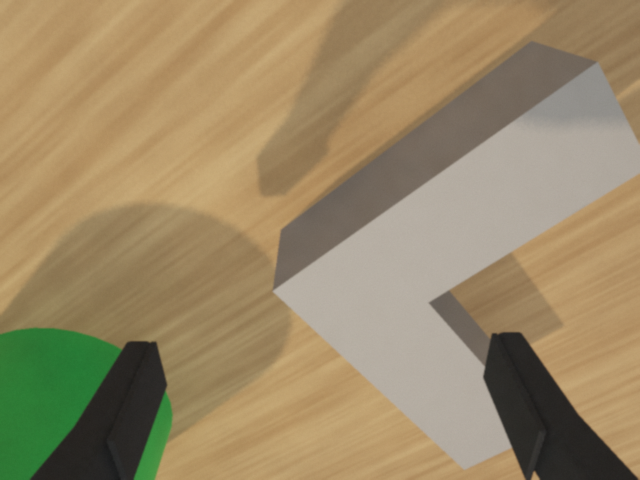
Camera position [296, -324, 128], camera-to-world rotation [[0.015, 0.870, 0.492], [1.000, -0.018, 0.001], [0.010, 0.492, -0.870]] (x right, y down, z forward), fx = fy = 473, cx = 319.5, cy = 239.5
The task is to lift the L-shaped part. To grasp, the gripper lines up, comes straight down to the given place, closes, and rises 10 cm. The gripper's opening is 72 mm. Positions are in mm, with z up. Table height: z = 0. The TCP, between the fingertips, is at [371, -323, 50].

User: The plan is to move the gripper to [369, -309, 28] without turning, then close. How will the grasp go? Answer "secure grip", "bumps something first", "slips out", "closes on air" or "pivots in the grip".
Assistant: secure grip
